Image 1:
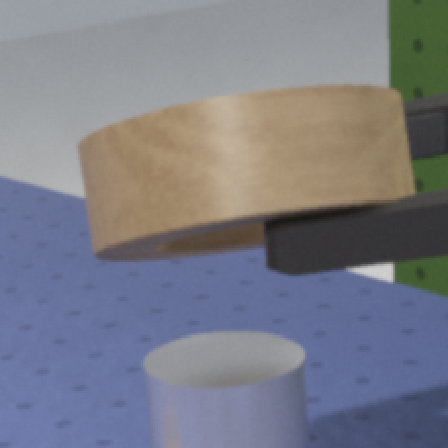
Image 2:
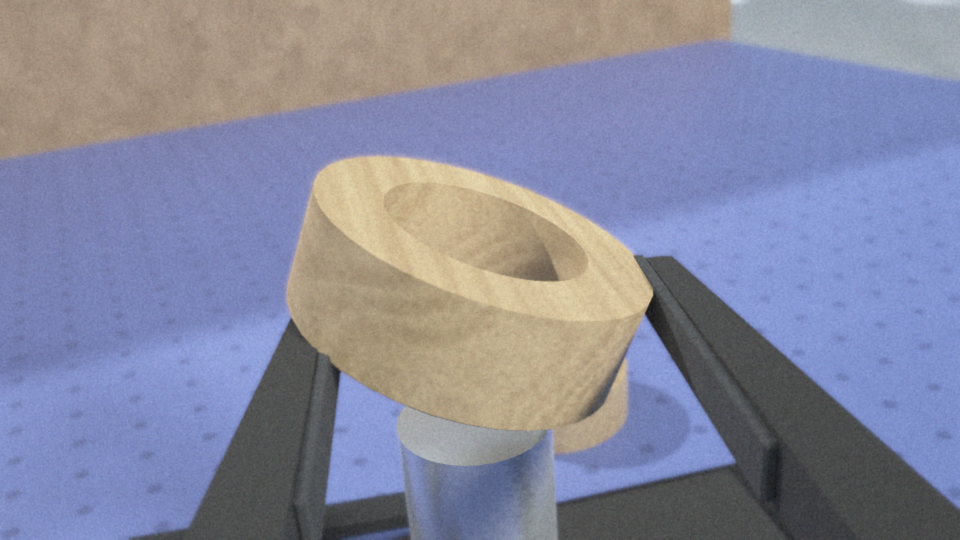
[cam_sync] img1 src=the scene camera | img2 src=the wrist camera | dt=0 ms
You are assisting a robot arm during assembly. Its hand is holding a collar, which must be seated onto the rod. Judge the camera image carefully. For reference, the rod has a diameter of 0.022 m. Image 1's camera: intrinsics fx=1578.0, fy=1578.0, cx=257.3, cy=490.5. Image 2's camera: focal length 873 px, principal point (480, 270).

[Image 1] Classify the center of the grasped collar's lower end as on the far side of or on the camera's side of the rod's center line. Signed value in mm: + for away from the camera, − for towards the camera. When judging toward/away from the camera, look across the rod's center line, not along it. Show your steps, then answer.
Image 1: lower end at (255, 234), rod at (224, 358)
Image 2: lower end at (452, 328), rod at (474, 418)
Let g be the gap along the axis, d the offset away from image 1's camera, and s the offset to the right in image 1
s ≈ 5.3 mm
In image 1 it looks 16.0 mm out along the axis: 0.94 g + 0.34 d = 16.0
In image 2 it looks -1.8 mm across the axis (right is positive): 0.96 d - 0.29 s = -1.8
Solving: g = 17.1 mm, d = -0.3 mm
Answer: -0.3
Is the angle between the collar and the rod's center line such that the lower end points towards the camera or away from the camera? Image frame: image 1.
Towards
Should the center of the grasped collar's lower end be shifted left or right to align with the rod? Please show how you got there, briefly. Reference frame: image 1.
Lower end at (255, 234), rod at (224, 358)
Gap along the axis ≈ 17.1 mm
Pushed straight on, it lands at (262, 356)
Its miss has a component of 38.7 px right
Scale that way ≈ 7.34 px/mm
Offset = 38.7 / 7.34 = 5.3 mm
Answer: Left
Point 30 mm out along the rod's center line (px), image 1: (209, 138)
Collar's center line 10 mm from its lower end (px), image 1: (244, 158)
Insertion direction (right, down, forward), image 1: [0.05, 0.91, 0.42]
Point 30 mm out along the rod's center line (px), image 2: (456, 219)
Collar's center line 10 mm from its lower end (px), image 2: (476, 259)
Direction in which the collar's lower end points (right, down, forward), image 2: [-0.31, 0.87, 0.38]
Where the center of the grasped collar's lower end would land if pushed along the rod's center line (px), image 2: (463, 439)
